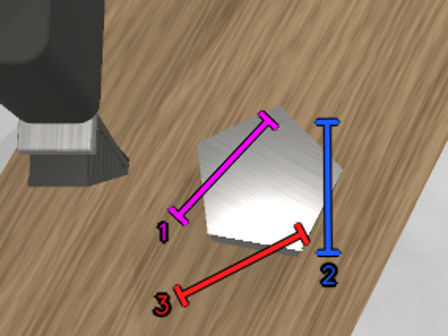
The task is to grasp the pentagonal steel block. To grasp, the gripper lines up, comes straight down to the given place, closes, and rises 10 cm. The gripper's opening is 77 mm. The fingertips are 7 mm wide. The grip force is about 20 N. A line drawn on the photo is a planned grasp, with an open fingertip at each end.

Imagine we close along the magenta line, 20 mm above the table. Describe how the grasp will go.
A finger hits the pentagonal steel block on the way in.
